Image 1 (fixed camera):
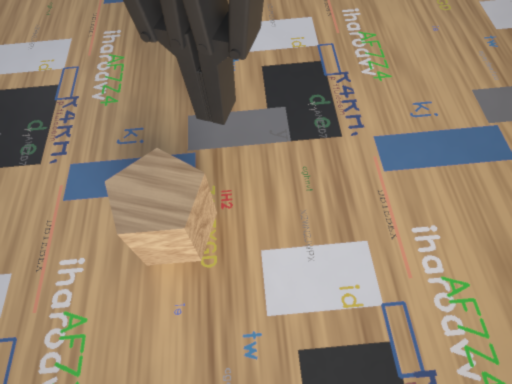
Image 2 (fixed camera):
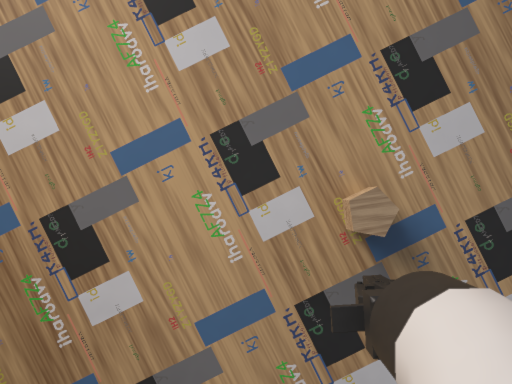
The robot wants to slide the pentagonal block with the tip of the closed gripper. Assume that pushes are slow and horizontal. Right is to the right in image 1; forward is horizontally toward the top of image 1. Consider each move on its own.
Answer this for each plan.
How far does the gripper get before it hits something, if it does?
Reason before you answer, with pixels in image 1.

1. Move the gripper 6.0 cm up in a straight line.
Path of the gripper's tip: (216, 109) to (197, 14)
Height above the table: 2.1 cm to 8.2 cm
Nothing is in the way.
Answer: All the way

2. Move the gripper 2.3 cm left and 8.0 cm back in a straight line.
Path of the gripper's tip: (216, 109) to (159, 237)
Height above the table: 2.1 cm to 2.1 cm
After 3.8 cm, a finger hits the pentagonal block at (159, 150).
Answer: About 3.8 cm

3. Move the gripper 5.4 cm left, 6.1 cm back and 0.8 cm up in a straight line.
Path of the gripper's tip: (216, 109) to (96, 196)
Height above the table: 2.1 cm to 2.9 cm
After 4.2 cm, a finger hits the pentagonal block at (164, 166).
Answer: About 4.2 cm

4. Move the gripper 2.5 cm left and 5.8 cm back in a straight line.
Path of the gripper's tip: (216, 109) to (161, 197)
Height above the table: 2.1 cm to 2.1 cm
After 3.7 cm, a finger hits the pentagonal block at (156, 148).
Answer: About 3.7 cm
